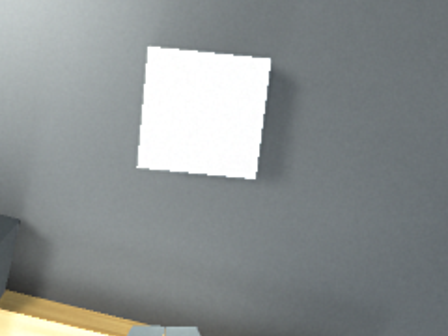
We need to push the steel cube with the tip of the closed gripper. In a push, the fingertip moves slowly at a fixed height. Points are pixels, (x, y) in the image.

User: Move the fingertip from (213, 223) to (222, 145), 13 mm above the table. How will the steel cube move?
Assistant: It slides, and turns counterclockwise by about 5° (seen from above).
